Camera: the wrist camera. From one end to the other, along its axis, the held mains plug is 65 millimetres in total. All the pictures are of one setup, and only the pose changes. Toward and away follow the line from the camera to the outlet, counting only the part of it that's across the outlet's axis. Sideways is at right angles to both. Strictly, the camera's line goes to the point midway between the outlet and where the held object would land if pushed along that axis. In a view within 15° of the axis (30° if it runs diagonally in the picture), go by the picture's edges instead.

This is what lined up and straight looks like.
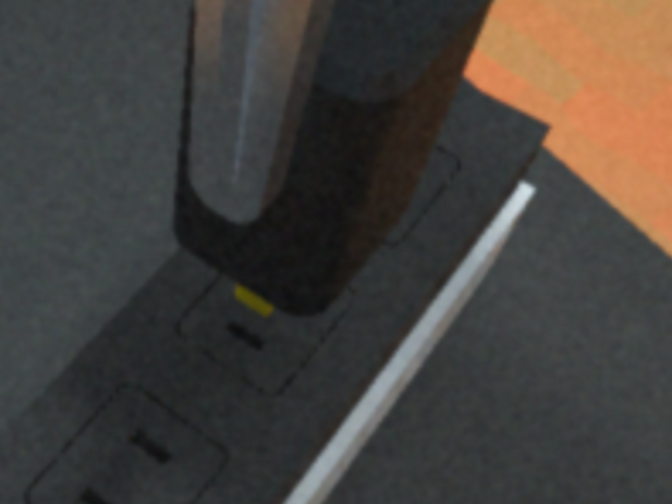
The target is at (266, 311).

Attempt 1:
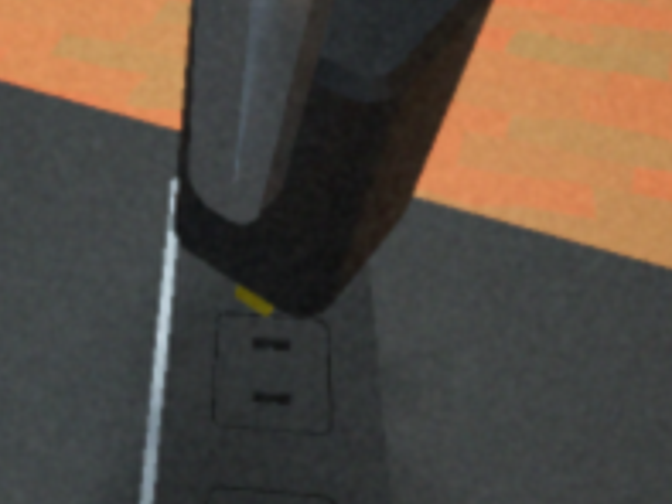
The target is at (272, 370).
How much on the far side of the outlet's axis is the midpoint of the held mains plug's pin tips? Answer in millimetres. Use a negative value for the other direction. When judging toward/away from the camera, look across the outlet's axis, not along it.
-2.3
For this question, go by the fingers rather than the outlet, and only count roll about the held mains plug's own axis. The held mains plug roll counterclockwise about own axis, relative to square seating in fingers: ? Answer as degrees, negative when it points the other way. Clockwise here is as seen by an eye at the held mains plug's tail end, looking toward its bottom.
0
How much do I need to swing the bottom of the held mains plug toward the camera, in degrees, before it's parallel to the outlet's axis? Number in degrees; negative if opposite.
9

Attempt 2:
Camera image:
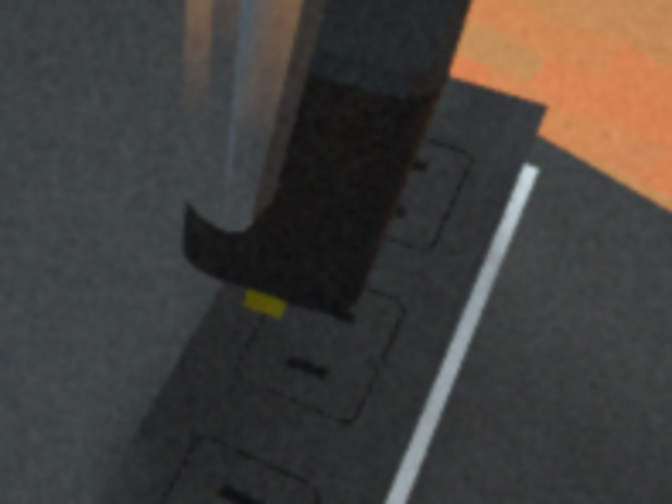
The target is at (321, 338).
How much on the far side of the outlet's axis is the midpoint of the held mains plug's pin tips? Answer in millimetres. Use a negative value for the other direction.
2.6
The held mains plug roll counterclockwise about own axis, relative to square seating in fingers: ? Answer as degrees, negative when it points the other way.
17
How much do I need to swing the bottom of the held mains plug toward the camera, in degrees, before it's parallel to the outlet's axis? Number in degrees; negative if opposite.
1

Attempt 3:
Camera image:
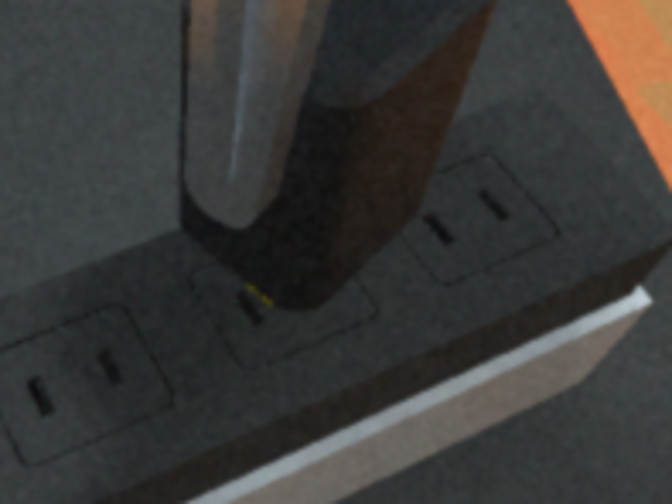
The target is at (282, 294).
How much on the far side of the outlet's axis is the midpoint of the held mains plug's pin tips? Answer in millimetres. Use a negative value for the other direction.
0.2
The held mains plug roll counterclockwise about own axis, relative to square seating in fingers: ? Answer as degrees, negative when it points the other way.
-7
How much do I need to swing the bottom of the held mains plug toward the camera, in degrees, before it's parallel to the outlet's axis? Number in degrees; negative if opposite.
2

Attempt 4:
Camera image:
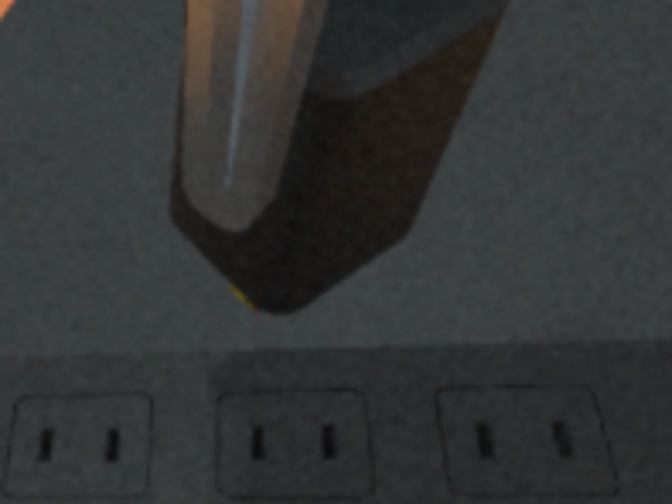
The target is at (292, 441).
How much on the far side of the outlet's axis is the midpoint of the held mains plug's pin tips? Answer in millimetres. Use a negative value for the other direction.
14.5
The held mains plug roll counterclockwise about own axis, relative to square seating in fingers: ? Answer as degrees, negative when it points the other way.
-14
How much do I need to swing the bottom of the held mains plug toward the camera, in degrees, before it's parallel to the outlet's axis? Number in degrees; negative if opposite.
6

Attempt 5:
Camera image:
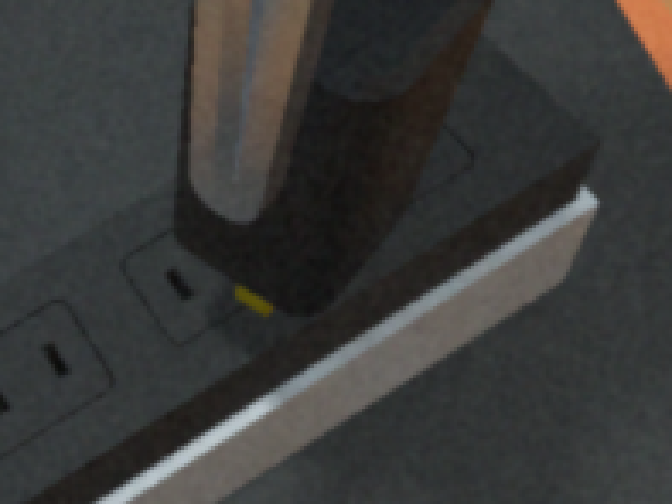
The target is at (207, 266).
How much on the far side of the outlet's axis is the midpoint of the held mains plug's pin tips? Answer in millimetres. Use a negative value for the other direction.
-11.6
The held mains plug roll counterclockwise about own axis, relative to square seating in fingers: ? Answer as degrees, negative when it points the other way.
0
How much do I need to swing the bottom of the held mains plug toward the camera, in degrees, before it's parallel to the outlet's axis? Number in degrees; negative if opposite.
-5

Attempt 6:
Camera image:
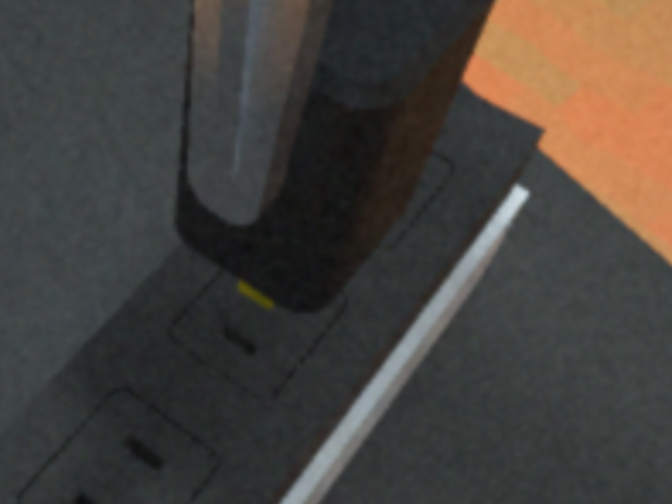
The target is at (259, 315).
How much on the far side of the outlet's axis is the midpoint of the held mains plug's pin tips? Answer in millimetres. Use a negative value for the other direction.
2.5
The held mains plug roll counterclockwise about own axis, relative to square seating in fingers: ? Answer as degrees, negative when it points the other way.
0
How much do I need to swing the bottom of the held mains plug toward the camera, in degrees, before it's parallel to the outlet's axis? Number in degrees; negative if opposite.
2

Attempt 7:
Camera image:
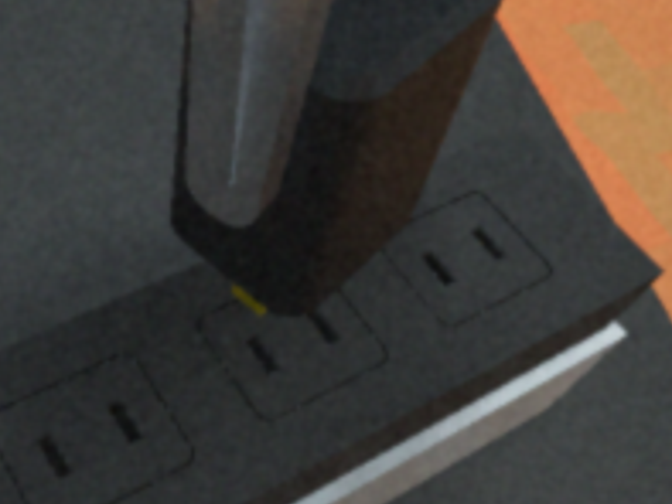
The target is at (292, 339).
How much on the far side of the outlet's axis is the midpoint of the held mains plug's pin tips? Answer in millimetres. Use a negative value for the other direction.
4.7
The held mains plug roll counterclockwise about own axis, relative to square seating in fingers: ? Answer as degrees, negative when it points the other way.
-7
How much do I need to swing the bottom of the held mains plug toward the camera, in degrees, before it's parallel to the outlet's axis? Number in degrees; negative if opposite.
3
